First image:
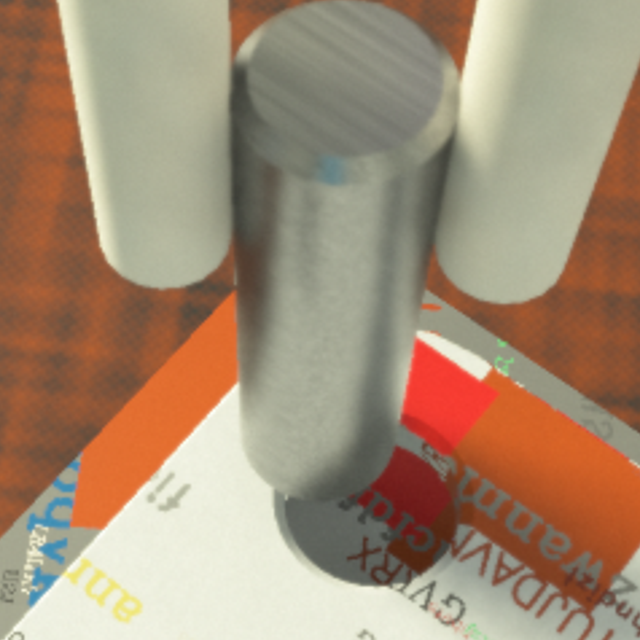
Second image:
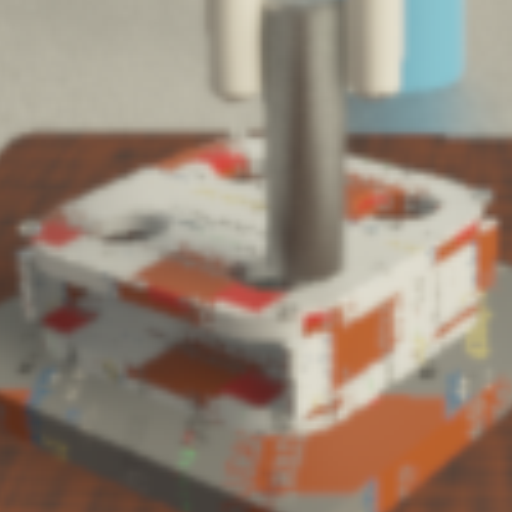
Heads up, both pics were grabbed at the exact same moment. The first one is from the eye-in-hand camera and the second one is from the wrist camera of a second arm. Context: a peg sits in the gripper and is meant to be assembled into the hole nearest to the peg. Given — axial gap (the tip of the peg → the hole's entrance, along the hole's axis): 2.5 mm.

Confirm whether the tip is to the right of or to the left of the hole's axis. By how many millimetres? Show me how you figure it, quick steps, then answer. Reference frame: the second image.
Tip at (306, 271), hole at (278, 270)
Gap along the axis ≈ 2.5 mm
Pushed straight in, it lands at (306, 281)
Its miss has a component of 28.0 px to the right
Scale that way ≈ 4.64 px/mm
Offset = 28.0 / 4.64 = 6.0 mm
Answer: 6.0 mm right
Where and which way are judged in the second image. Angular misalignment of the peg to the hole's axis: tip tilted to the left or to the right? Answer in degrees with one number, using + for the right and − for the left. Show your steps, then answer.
Tip at (306, 271)
50 mm back along its center line: (303, 44)
If it were straight, that would be at (301, 44)
The difference has a component of 1.7 px to the right
At about 5.05 px/mm, that's 1.7 / 5.05 = 0.3 mm
Its back end leans asin(0.3 / 50) = 0° that way
Answer: 0
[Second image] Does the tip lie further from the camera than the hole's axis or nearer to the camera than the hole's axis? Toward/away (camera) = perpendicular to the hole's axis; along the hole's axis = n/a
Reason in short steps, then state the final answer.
The second image: tip at (306, 271), hole at (278, 270)
The first image: tip at (317, 434), hole at (373, 498)
Let g be the gap along the axis, d the offset away from the second image's camera, and s the offset to the right in the second image
s ≈ 6.0 mm
In the second image it looks -0.4 mm out along the axis: 0.91 g + 0.42 d = -0.4
In the first image it looks 5.6 mm out along the axis: 0.39 g - 0.9 d - 0.19 s = 5.6
Solving: g = 2.5 mm, d = -6.4 mm
Answer: Nearer
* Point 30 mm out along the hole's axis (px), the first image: (398, 370)
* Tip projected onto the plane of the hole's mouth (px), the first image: (316, 444)
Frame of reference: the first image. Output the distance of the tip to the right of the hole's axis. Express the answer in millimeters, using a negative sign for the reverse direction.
-6.9
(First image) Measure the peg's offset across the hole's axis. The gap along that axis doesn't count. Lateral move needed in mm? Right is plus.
6.9 mm
